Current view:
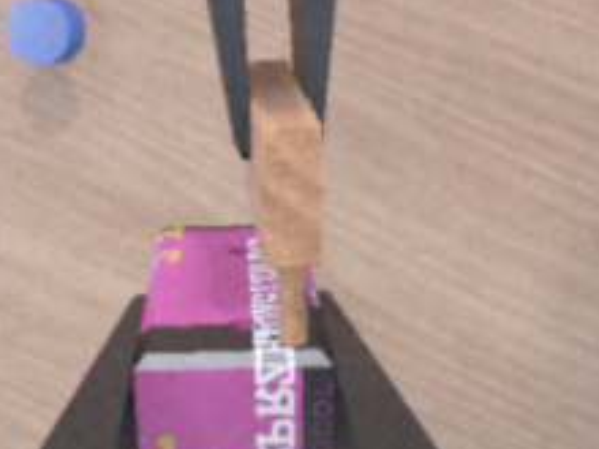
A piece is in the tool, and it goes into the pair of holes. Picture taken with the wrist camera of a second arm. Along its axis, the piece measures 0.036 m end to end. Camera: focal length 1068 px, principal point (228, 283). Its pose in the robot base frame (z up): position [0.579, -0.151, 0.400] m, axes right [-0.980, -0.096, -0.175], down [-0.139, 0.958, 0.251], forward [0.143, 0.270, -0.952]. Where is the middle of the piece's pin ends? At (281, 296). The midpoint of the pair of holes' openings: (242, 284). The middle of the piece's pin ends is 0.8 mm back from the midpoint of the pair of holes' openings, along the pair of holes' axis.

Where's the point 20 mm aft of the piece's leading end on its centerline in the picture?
(277, 184)
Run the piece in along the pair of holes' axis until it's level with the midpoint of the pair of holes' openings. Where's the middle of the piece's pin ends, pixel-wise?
(281, 301)
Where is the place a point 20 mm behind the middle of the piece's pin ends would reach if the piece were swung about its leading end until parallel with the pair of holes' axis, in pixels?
(280, 183)
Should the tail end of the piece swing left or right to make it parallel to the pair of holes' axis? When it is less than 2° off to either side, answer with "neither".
neither
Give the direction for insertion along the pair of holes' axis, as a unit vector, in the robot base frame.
[-0.10, 0.99, -0.11]
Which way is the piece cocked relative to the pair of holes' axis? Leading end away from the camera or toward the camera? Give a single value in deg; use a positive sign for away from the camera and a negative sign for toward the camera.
2.0
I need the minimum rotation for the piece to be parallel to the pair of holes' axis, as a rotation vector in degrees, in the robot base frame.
[2, 0, -1]
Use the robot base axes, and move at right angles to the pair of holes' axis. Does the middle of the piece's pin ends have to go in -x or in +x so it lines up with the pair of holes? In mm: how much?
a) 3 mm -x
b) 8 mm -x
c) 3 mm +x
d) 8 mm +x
d
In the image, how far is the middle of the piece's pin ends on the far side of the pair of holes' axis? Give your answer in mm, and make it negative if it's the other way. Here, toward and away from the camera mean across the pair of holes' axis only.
-8
